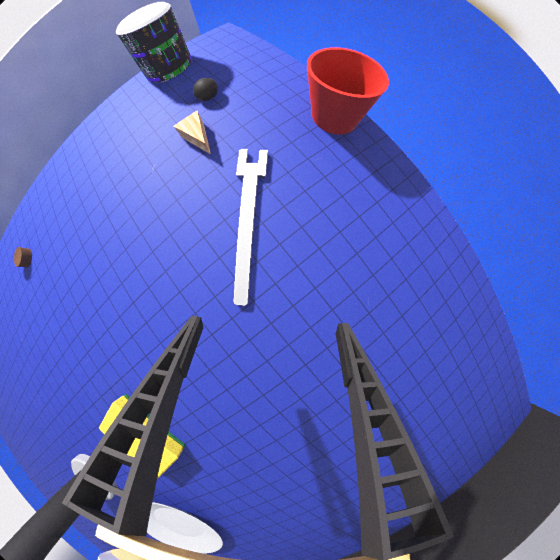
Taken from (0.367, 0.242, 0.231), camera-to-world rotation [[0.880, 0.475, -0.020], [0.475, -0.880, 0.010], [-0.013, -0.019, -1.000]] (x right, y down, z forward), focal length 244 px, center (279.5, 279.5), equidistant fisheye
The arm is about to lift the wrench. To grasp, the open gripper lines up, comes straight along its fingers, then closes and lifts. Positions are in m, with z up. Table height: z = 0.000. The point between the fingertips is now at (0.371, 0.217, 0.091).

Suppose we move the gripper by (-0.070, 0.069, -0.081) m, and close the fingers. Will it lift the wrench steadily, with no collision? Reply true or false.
false

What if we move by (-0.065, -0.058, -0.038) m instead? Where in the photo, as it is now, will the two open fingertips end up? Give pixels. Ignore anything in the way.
(128, 333) and (213, 343)

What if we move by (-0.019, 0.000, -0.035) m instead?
(196, 302) and (303, 308)

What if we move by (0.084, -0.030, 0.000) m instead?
(300, 421) and (411, 413)

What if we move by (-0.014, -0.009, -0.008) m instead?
(182, 320) and (307, 328)

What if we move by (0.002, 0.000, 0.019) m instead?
(194, 329) and (347, 336)

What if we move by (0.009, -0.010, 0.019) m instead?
(197, 351) and (348, 358)

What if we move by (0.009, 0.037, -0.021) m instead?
(249, 276) and (366, 281)
